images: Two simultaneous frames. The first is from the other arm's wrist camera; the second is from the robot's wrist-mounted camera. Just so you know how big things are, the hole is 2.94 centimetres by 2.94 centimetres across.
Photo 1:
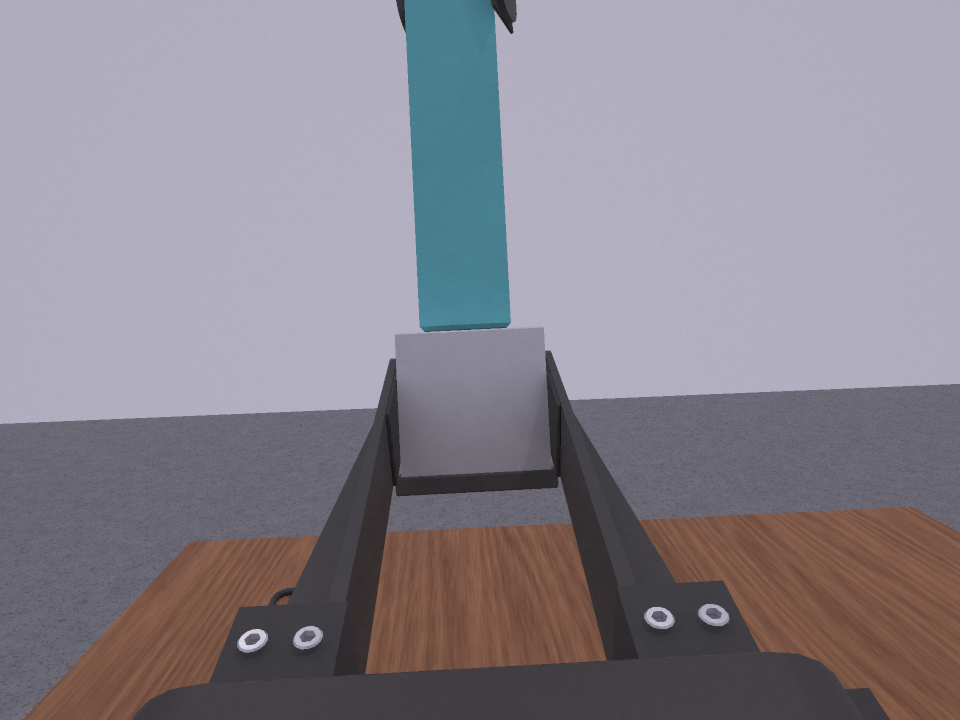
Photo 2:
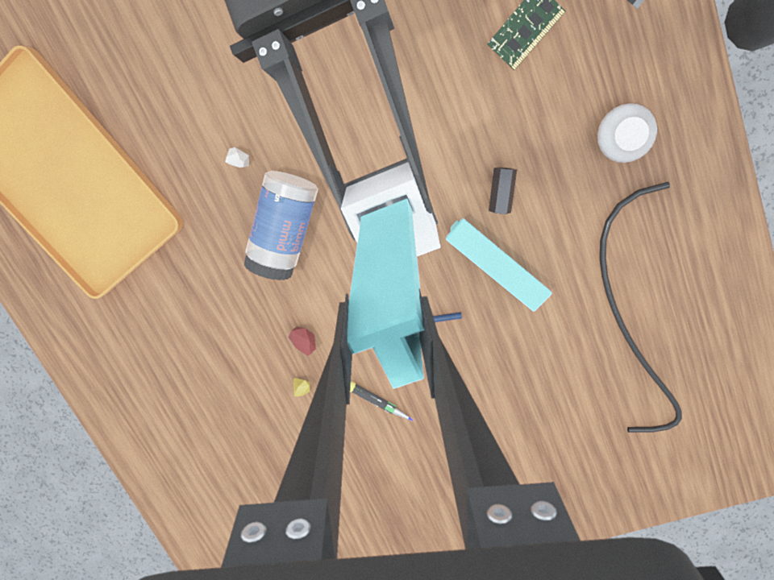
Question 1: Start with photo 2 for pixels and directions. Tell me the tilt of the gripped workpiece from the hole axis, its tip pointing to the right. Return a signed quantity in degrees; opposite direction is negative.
0
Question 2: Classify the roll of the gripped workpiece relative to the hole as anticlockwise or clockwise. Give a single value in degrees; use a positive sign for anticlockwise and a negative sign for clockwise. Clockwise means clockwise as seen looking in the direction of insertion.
0
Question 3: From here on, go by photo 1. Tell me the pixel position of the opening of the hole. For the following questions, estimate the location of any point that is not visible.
[469, 335]
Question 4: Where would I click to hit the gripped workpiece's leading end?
[465, 332]
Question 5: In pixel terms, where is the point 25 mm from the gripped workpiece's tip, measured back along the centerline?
[461, 252]
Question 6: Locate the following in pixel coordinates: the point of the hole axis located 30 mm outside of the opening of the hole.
[464, 238]
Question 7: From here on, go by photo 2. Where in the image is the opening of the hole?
[391, 228]
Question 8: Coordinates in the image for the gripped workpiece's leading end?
[393, 228]
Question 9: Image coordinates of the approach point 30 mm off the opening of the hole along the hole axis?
[391, 250]
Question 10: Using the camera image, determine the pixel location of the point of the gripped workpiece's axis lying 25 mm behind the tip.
[393, 246]
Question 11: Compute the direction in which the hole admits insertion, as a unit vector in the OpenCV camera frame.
[0.01, -0.46, 0.89]
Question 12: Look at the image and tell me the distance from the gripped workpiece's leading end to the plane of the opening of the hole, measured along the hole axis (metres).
0.0009
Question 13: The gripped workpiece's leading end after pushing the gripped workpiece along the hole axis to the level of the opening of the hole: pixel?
[393, 227]
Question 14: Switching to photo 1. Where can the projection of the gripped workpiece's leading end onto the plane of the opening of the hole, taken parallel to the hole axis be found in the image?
[466, 335]
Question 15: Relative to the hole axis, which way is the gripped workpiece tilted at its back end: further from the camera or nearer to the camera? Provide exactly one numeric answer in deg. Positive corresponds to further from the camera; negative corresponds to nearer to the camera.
1
